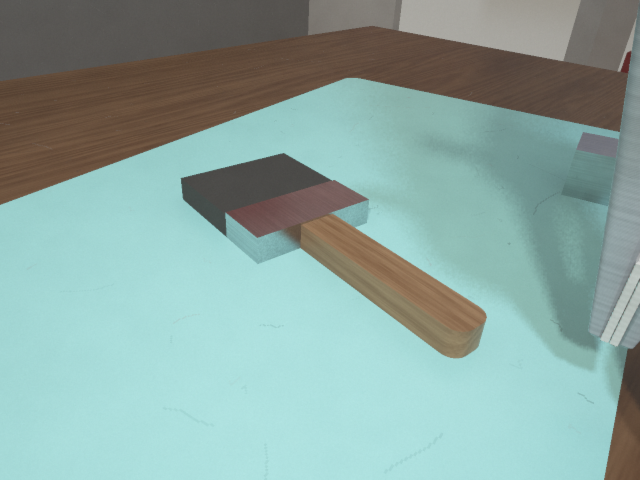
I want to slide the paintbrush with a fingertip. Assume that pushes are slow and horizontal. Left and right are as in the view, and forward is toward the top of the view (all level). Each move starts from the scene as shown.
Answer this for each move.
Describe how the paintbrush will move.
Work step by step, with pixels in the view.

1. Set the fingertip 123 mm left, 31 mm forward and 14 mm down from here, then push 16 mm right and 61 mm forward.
Center of mass: (303, 221)
Path: (224, 292) to (279, 212)
Looking along the push, its line passes 12 mm left of the center of mass.
Pushing on the left turns it clockwise.
Answer: It slides, and turns clockwise by about 15° (seen from above).

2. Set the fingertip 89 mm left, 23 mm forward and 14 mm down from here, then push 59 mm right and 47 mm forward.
Center of mass: (303, 221)
Path: (317, 308) to (454, 243)
Looking along the push, its line passes 55 mm right of the center of mass.
Pushing on the right turns it counterclockwise.
Answer: It slides, and turns counterclockwise by about 35° (seen from above).

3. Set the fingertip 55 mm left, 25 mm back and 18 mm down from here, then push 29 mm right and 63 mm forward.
Center of mass: (303, 221)
Path: (437, 434) to (481, 297)
Looking along the push, its line passes 85 mm right of the center of mass.
Pushing on the right turns it counterclockwise.
Answer: It slides, and turns counterclockwise by about 20° (seen from above).

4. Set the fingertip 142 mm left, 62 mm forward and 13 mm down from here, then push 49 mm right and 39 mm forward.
Center of mass: (303, 221)
Path: (189, 242) to (308, 204)
Looking along the push, its line passes 8 mm left of the center of mass.
Pushing on the left turns it clockwise.
Answer: It slides, and turns clockwise by about 15° (seen from above).

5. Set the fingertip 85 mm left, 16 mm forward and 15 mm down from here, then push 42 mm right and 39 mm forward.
Center of mass: (303, 221)
Path: (328, 325) to (429, 264)
Looking along the push, its line passes 60 mm right of the center of mass.
Pushing on the right turns it counterclockwise.
Answer: It slides, and turns counterclockwise by about 20° (seen from above).

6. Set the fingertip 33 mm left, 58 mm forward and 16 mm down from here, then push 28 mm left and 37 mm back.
Center of mass: (303, 221)
Path: (452, 264) to (396, 321)
Looking along the push, its line passes 68 mm left of the center of mass.
Pushing on the left turns it clockwise.
Answer: It slides, and turns clockwise by about 20° (seen from above).

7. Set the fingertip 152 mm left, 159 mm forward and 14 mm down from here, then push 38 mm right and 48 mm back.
Center of mass: (303, 221)
Path: (209, 153) to (267, 192)
The line of the push goes through the center of mass.
That leaves almost no lever to turn it.
Answer: It slides along with almost no turn.

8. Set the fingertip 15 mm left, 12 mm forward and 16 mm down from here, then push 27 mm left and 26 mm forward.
Center of mass: (303, 221)
Path: (535, 342) to (440, 292)
The line of the push goes through the center of mass.
That leaves almost no lever to turn it.
Answer: It slides along with almost no turn.
